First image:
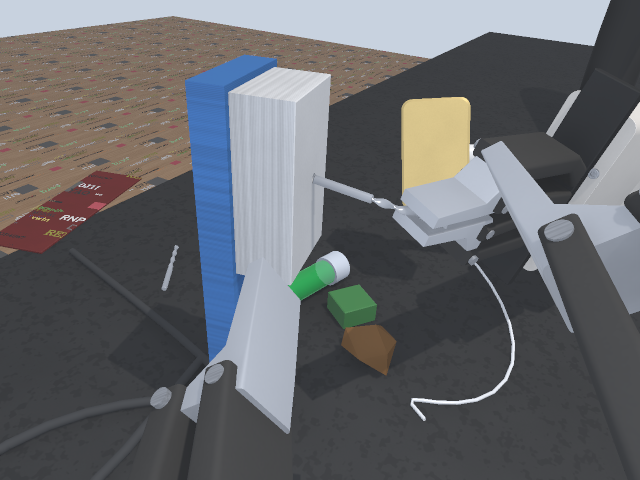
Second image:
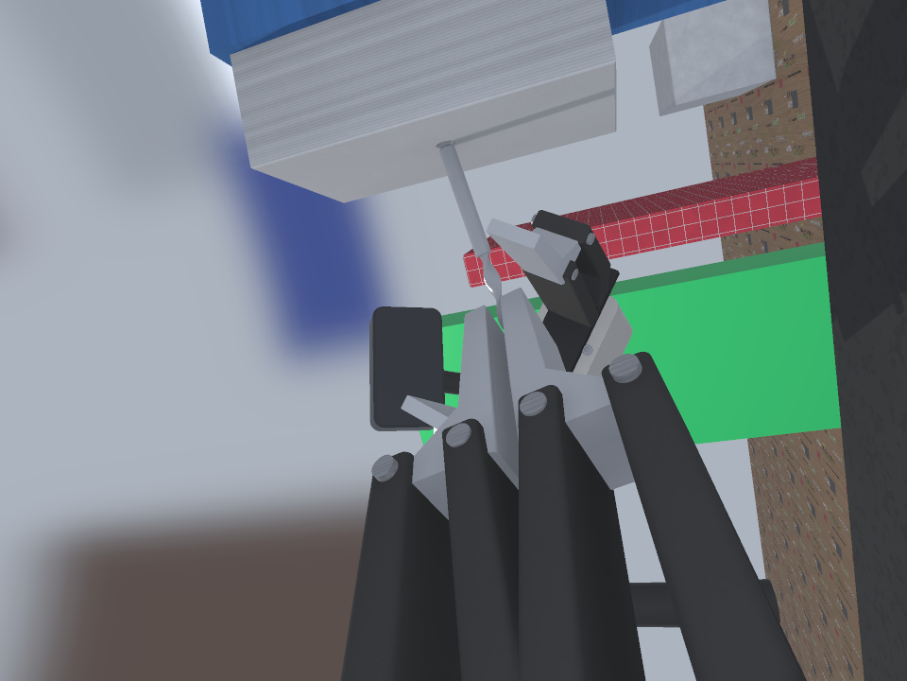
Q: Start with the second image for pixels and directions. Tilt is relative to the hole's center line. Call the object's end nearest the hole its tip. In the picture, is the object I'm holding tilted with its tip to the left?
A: Yes
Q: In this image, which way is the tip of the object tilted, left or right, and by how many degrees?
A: Left, 9 degrees
